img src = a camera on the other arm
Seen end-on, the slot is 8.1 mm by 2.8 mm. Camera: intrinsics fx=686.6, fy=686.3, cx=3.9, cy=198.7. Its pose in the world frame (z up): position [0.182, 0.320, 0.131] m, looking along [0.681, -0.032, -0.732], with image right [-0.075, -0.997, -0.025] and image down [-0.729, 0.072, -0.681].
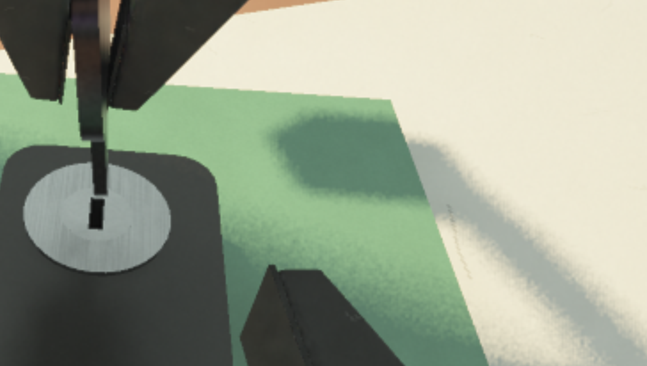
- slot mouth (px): (96,213)
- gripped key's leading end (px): (102,191)
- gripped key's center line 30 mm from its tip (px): (95,51)
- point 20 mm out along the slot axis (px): (105,135)
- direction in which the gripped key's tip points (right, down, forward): [0.13, 0.71, 0.69]
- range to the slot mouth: 13.3 cm
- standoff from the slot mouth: 7 mm
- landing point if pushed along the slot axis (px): (99,217)
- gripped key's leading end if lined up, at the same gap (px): (99,187)
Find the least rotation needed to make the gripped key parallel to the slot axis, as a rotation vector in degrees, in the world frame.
[6, -3, 0]
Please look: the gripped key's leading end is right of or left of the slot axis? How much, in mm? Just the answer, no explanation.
right, 1 mm
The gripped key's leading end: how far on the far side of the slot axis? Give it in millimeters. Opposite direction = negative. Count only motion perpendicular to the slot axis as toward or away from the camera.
-1
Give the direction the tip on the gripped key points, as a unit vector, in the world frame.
[-0.05, -0.10, -0.99]
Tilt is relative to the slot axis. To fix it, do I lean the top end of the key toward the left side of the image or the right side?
Right side
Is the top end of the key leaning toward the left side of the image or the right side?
Left side
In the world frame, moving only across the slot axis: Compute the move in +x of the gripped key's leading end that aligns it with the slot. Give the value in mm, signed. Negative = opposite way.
1
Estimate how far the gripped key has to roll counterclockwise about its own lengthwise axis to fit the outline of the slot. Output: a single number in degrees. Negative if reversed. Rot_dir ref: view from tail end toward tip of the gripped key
0
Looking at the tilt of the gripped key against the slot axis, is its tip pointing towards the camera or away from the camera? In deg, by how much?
towards, 2°
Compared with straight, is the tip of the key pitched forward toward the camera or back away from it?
The tip is pitched forward toward the camera.
